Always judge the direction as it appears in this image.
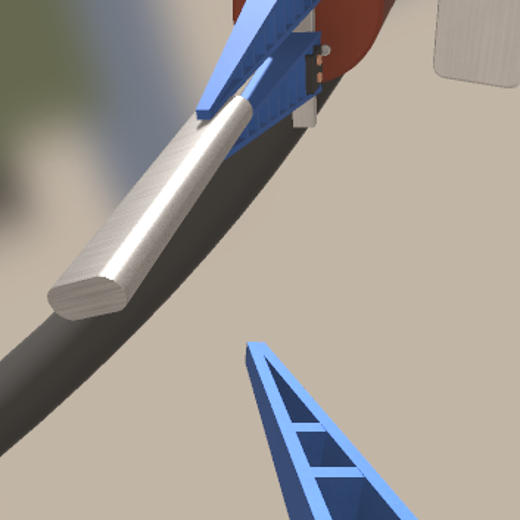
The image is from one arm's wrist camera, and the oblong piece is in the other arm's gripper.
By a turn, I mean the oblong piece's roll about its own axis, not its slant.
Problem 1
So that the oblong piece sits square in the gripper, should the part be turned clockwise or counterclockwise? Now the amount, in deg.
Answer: 21 degrees clockwise

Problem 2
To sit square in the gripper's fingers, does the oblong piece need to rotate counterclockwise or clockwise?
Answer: clockwise
